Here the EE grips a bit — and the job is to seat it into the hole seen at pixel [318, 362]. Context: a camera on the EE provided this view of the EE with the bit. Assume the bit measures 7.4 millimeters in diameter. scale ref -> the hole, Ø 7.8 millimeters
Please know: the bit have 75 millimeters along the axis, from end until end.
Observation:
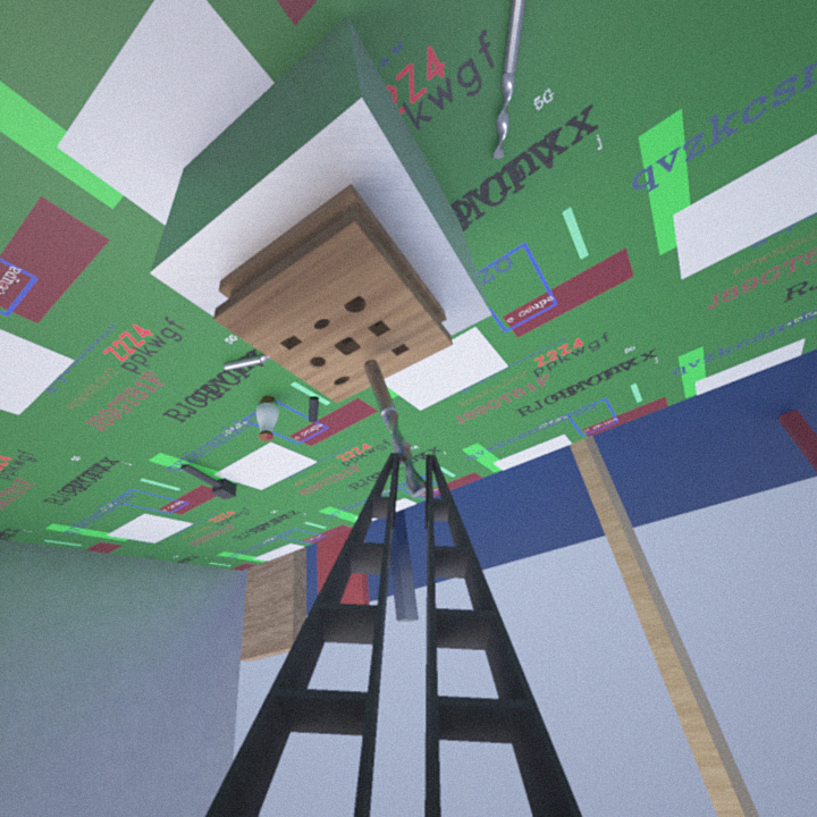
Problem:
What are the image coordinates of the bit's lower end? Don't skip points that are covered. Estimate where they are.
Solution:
[370, 364]

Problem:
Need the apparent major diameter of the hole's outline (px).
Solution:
16 px

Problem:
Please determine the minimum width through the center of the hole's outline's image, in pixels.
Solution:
10 px

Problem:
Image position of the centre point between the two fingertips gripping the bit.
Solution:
[412, 457]

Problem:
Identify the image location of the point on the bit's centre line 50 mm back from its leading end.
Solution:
[400, 442]

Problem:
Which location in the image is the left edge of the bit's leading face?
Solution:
[364, 365]

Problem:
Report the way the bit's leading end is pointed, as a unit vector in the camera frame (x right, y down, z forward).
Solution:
[-0.31, -0.74, 0.59]

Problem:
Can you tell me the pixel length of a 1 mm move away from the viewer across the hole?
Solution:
1.3

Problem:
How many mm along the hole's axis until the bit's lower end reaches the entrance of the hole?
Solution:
8 mm

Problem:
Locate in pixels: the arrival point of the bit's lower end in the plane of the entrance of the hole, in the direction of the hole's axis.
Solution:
[369, 352]

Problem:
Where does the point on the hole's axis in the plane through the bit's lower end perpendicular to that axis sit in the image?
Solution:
[318, 374]

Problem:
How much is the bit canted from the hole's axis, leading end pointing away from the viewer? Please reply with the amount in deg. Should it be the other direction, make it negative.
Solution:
+6.5

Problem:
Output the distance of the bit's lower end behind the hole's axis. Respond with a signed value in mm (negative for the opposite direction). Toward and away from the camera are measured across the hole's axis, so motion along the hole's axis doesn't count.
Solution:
-6

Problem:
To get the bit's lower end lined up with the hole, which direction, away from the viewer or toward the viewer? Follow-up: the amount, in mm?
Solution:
away, 6 mm

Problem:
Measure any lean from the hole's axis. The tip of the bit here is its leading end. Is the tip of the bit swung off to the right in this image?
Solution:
No.
